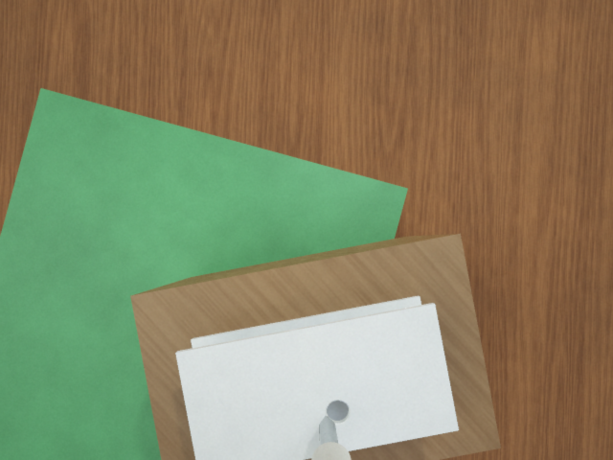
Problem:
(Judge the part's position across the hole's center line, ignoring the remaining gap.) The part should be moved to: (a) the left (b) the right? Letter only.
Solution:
b
